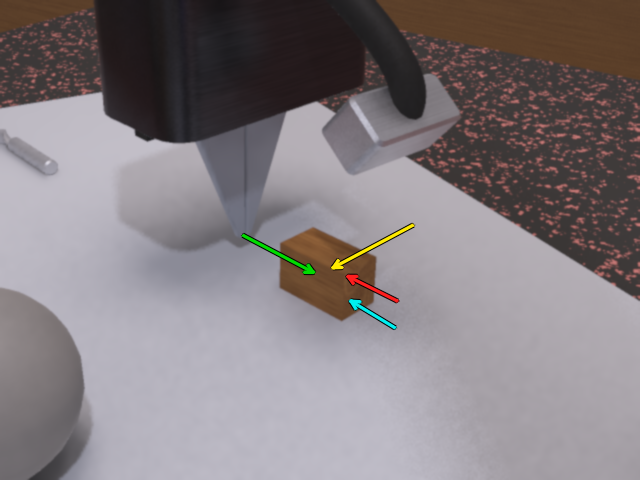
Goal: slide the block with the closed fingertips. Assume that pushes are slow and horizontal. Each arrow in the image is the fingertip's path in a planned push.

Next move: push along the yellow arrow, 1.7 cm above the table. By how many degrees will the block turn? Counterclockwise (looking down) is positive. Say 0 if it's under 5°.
-34
